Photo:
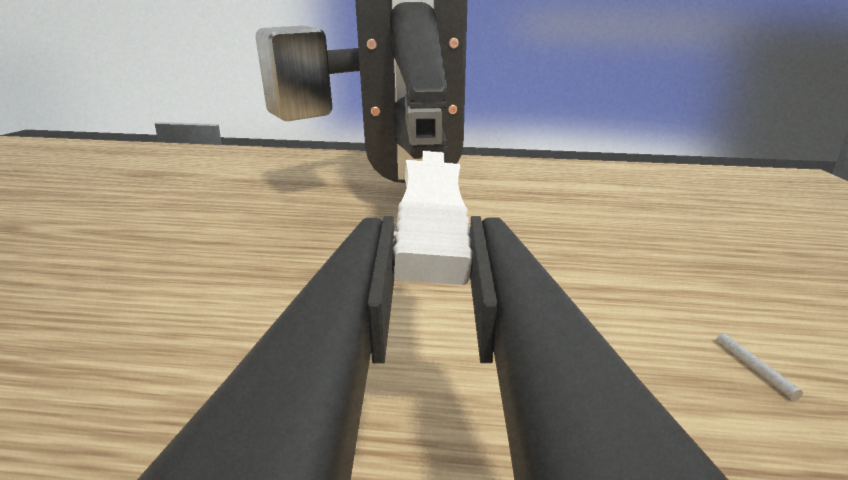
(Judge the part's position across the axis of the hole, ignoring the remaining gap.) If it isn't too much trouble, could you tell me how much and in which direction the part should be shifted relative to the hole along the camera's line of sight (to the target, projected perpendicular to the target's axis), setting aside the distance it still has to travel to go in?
3 mm toward the camera
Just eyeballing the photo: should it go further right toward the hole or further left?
It should go further right.
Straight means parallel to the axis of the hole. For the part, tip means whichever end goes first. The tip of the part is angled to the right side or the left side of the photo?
It is angled to the right side.
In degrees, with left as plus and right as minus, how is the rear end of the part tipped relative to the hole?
+5.4°
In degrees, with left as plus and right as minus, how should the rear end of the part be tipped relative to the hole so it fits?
-5.4°
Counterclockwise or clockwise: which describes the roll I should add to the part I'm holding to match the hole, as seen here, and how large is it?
Counterclockwise, 5.0°.
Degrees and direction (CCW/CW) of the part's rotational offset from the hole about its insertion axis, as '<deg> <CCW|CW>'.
5.0 CW
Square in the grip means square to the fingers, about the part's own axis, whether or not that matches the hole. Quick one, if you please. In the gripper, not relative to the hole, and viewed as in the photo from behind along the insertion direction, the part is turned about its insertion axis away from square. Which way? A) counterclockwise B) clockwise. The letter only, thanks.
B
